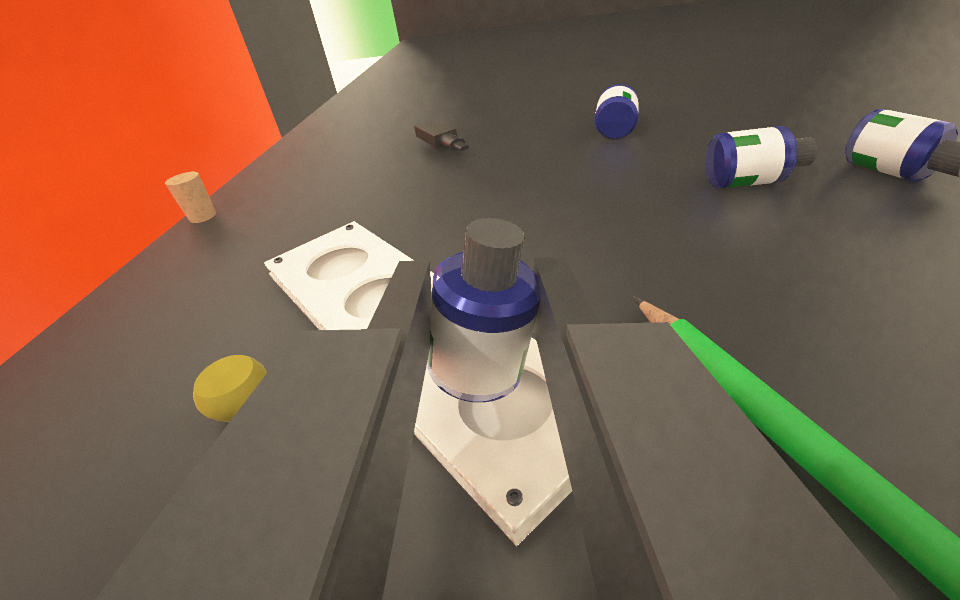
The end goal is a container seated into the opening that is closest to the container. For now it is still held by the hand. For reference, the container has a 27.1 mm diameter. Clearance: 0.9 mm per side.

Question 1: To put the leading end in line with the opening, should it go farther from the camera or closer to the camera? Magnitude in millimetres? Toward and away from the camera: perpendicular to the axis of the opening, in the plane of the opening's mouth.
closer, 2 mm
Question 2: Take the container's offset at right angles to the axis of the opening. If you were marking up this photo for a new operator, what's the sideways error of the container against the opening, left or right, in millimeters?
Left, 8 mm
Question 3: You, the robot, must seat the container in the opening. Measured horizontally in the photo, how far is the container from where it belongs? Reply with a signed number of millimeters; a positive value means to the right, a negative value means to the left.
-8 mm
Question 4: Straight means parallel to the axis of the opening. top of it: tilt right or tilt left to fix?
left
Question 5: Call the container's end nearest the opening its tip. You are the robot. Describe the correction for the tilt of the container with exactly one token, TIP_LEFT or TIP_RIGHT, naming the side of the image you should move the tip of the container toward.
TIP_RIGHT
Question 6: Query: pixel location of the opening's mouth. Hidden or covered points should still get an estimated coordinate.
(505, 398)
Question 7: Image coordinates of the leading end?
(474, 369)
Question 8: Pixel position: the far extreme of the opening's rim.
(498, 364)
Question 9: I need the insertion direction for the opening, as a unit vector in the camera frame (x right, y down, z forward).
[0.12, 0.79, 0.61]
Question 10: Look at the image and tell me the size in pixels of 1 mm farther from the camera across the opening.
2.6
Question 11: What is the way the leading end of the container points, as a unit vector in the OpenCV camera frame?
[-0.12, 0.79, 0.60]
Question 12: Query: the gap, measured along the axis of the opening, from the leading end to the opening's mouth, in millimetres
13 mm
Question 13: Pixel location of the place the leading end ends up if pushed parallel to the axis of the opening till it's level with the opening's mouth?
(480, 398)
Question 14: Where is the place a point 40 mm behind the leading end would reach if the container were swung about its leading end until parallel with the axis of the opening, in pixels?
(451, 253)
